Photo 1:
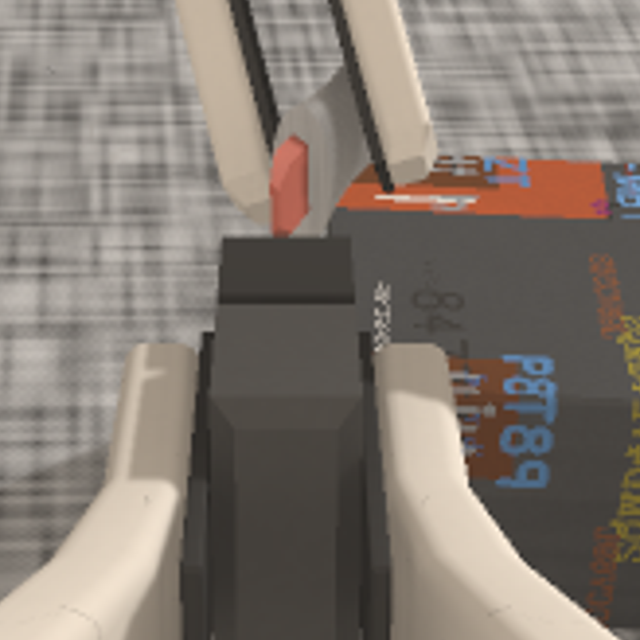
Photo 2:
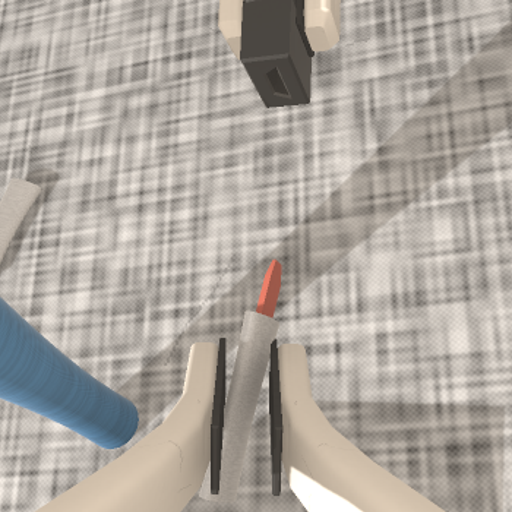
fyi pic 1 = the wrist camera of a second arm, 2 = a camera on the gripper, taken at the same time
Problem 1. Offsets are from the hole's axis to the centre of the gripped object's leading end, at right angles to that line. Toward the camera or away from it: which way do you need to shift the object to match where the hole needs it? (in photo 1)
Toward
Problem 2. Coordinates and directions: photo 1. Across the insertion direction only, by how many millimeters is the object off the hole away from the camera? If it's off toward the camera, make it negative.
+1.2 mm
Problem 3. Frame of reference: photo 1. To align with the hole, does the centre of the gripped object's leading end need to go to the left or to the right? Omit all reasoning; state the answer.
Right
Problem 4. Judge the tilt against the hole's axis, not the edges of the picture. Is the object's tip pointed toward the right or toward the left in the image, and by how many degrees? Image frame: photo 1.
Toward the left, 13.2°
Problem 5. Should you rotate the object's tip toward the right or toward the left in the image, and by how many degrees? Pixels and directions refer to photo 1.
Toward the right, 13.2°
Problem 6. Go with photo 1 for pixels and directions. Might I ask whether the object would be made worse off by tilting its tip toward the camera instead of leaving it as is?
Yes
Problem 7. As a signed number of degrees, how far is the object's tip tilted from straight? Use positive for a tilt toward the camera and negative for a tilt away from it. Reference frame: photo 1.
+3.4°
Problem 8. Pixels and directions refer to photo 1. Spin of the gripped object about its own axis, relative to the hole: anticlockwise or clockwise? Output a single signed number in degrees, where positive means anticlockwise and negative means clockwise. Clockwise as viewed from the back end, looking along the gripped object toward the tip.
-2.3
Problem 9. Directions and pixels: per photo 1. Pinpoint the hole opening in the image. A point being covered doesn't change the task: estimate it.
(286, 350)
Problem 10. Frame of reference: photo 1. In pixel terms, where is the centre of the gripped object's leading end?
(274, 208)
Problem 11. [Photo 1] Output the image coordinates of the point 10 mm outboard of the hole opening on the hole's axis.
(286, 288)
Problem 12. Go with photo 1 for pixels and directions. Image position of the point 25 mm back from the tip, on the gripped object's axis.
(344, 126)
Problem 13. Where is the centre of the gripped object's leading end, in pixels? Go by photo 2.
(277, 262)
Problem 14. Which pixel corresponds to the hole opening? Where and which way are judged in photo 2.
(276, 84)
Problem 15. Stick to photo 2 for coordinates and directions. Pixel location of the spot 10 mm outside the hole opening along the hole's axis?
(274, 144)
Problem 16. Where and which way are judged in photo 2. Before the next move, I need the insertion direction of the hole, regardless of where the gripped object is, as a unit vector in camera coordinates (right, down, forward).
[0.04, -0.98, 0.20]
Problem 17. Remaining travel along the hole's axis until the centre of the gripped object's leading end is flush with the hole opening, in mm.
28.4 mm
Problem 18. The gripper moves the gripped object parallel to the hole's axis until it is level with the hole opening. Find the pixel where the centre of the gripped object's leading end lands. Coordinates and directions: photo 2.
(283, 87)
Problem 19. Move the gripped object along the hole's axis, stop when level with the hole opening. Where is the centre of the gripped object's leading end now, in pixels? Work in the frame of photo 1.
(272, 368)
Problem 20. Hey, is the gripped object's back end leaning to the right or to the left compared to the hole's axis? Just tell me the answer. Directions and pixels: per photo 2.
Left
